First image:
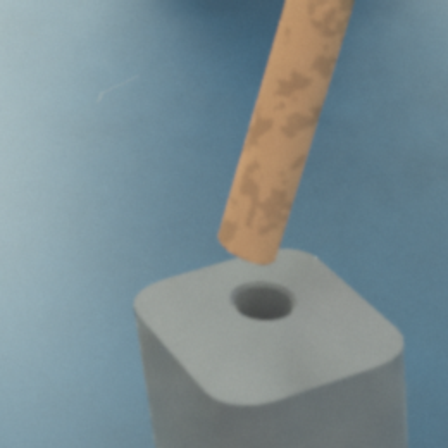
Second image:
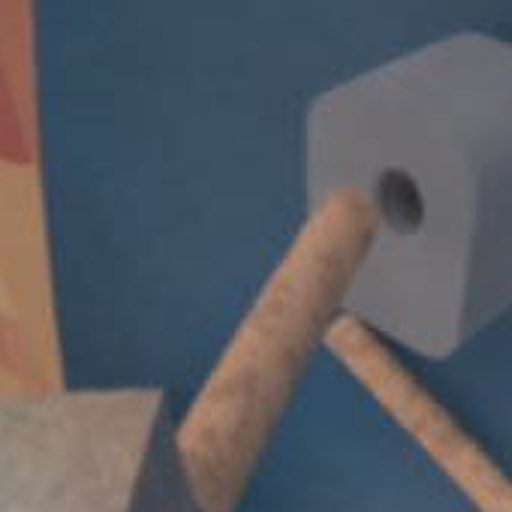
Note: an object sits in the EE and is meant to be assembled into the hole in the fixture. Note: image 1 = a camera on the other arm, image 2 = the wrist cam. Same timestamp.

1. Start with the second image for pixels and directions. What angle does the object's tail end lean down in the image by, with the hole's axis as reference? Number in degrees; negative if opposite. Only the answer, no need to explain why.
17
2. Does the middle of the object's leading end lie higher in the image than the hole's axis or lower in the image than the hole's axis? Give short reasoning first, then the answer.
Leading end at (350, 217), hole at (396, 205)
Gap along the axis ≈ 5.9 mm
Pushed straight in, it lands at (390, 192)
Its miss has a component of 14.1 px up in the image
Scale that way ≈ 9.64 px/mm
Offset = 14.1 / 9.64 = 1.5 mm
Answer: higher
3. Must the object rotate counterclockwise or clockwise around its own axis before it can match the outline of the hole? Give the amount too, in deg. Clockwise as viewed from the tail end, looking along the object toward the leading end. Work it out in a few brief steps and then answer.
Across its leading end, its midline runs from (323, 213) to (378, 220)
Matched to the hole, that would run from (323, 212) to (378, 222)
So it's rolled about 5° counterclockwise
Answer: clockwise, 5 degrees
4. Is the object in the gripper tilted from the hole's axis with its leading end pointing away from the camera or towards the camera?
away
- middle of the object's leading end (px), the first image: (245, 250)
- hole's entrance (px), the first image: (263, 300)
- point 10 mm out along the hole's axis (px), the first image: (255, 218)
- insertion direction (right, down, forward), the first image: [0.02, 0.82, 0.57]
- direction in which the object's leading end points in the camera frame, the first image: [-0.32, 0.87, 0.38]
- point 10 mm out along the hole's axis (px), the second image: (329, 248)
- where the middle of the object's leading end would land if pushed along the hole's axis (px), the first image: (250, 298)
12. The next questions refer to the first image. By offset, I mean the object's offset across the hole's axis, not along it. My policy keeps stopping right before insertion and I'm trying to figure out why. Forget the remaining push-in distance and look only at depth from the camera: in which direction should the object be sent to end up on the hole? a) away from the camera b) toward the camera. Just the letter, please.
b
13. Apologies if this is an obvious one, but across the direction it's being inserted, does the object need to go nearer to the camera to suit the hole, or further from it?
nearer
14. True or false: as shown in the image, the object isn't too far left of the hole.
False
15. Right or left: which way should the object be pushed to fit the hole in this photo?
It should be pushed to the right.
